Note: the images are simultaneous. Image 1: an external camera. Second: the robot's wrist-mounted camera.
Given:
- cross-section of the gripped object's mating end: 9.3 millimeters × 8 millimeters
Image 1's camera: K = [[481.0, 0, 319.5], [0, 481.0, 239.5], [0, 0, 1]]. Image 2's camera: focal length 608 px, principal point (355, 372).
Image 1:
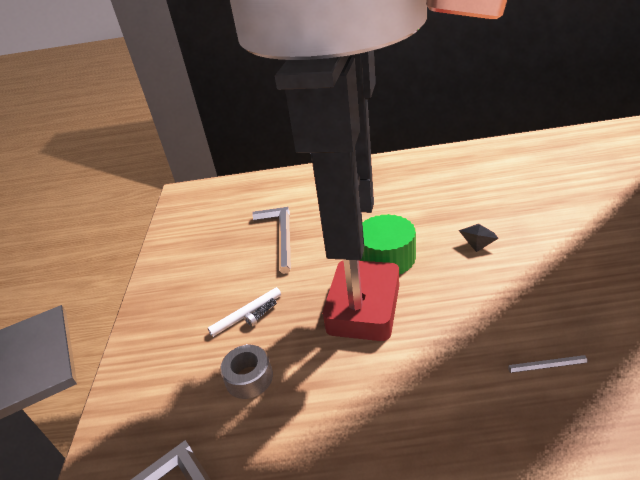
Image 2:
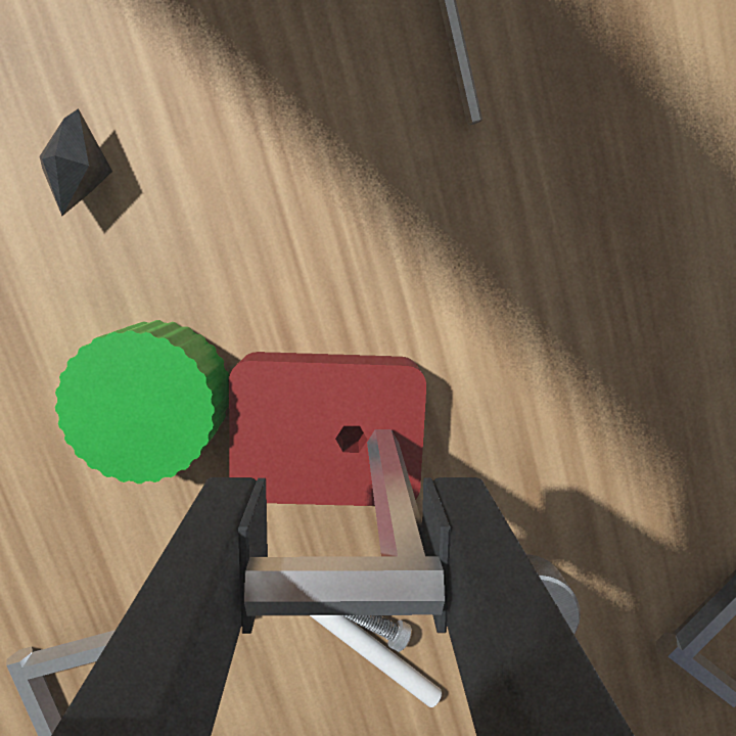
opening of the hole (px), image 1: (359, 296)
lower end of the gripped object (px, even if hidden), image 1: (356, 305)
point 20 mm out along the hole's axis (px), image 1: (356, 274)
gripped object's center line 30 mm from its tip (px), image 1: (352, 271)
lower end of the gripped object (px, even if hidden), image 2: (382, 441)
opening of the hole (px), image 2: (351, 439)
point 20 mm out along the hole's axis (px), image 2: (352, 462)
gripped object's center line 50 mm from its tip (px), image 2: (397, 514)
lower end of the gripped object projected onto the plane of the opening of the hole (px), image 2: (382, 440)
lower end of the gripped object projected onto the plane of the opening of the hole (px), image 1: (356, 307)
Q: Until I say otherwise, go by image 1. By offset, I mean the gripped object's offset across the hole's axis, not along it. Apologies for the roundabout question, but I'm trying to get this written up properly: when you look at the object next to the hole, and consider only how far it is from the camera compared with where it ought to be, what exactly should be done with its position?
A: Move it farther from the camera
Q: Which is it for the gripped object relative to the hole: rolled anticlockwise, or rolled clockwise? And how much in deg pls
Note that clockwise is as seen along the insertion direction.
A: anticlockwise, 1.6°
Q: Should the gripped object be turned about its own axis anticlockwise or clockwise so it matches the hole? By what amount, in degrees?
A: clockwise, 1.6°
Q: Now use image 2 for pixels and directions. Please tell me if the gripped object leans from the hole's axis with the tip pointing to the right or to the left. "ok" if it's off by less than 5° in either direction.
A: ok
